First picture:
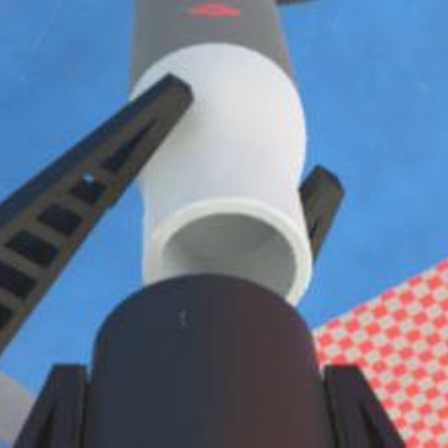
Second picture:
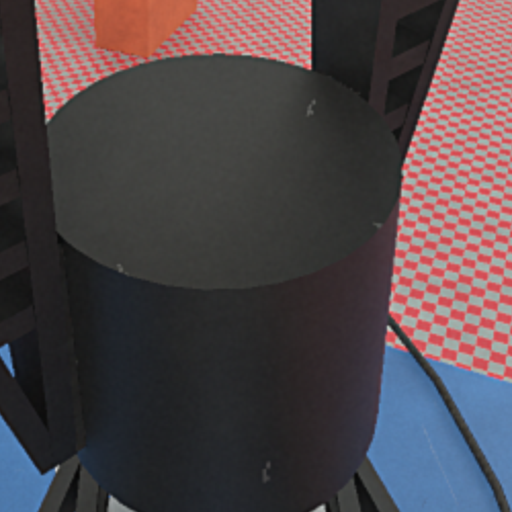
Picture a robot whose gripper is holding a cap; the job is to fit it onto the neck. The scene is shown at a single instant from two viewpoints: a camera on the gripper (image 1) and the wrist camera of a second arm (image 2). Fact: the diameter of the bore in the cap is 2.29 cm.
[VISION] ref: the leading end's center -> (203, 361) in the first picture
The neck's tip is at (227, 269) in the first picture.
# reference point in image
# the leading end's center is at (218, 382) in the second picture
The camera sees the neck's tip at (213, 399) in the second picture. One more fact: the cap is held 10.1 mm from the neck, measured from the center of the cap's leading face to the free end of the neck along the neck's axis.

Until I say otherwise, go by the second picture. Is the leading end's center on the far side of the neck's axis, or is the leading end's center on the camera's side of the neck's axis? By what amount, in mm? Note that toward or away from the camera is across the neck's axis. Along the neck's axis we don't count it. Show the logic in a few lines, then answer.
The second picture: leading end at (218, 382), neck at (213, 399)
The first picture: leading end at (203, 361), neck at (227, 269)
Let g be the gap along the axis, d the offset away from the second picture's camera, and s the offset to the right in the second picture
s ≈ 0.5 mm
In the second picture it looks 1.3 mm out along the axis: 0.62 g + 0.79 d = 1.3
In the first picture it looks 10.3 mm out along the axis: 0.66 g - 0.55 d + 0.51 s = 10.3
Solving: g = 10.0 mm, d = -6.2 mm
Final answer: 6.2 mm to the camera's side
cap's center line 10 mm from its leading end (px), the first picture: (207, 432)
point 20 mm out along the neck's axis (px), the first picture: (238, 397)
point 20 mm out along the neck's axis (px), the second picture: (210, 248)
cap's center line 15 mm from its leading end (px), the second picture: (216, 256)
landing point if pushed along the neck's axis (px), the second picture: (219, 455)
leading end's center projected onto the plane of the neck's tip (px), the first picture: (200, 301)
